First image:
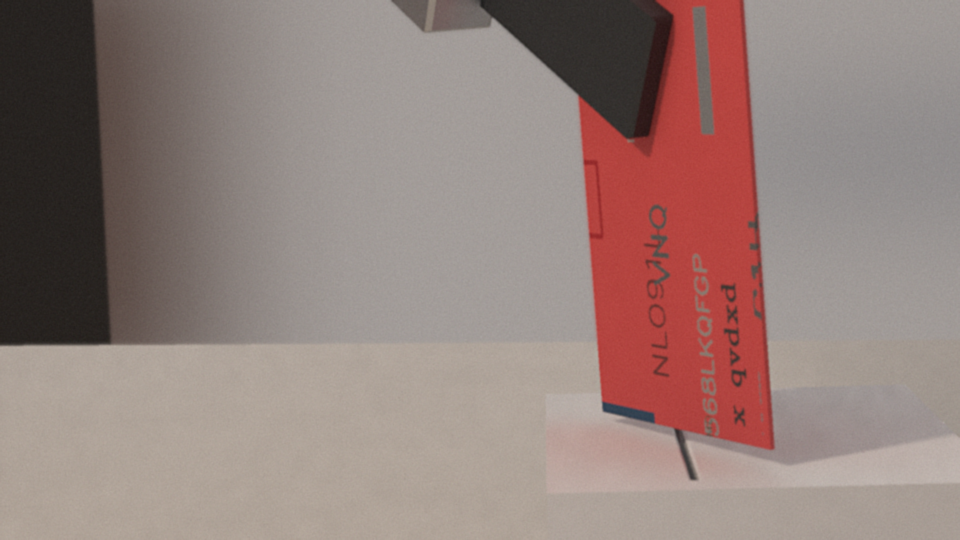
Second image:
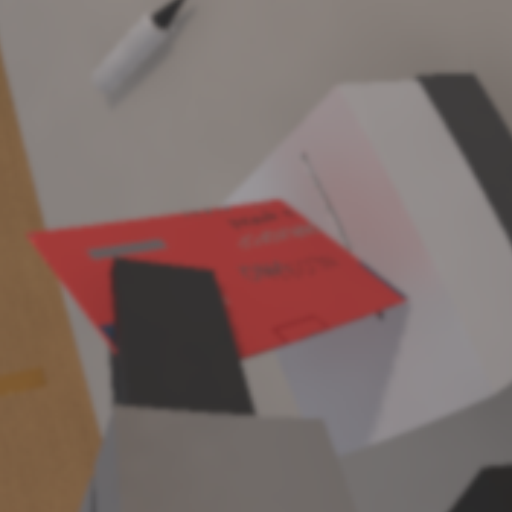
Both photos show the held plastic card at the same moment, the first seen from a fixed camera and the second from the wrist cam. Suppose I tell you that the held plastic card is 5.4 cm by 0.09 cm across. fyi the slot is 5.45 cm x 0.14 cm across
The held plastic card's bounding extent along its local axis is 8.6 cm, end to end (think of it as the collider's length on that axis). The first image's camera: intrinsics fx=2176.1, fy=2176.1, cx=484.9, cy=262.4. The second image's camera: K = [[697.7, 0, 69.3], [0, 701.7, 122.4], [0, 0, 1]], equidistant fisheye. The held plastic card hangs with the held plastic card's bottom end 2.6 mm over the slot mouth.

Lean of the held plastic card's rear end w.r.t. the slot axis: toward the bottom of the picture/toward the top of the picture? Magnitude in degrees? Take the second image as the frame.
up, 1.1°
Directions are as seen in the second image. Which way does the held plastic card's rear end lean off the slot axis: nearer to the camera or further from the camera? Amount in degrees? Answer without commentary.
nearer, 2.7°
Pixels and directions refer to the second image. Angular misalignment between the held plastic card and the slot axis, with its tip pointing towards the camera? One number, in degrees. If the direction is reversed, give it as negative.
-2.7
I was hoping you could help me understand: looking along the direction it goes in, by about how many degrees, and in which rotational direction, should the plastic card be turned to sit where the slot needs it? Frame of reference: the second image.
30.0° clockwise
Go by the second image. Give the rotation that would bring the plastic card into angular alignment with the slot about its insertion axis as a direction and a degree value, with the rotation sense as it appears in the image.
clockwise 30.0 deg
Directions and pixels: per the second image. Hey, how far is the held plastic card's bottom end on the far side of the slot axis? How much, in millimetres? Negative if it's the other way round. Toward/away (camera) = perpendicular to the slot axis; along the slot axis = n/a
-0.9
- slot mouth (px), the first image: (684, 447)
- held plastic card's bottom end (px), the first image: (683, 429)
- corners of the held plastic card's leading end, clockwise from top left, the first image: (606, 413), (610, 412), (770, 448), (765, 449)
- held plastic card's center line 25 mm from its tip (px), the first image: (673, 291)
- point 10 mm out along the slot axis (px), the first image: (683, 392)
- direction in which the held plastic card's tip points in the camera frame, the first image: [0.08, 0.99, 0.11]
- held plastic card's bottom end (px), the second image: (340, 246)
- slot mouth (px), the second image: (341, 233)
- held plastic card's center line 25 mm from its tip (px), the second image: (280, 260)
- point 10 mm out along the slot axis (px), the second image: (318, 239)
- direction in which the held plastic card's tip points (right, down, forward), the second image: [0.88, -0.04, 0.48]
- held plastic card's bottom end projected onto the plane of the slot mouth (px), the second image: (346, 244)
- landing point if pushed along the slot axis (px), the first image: (683, 443)
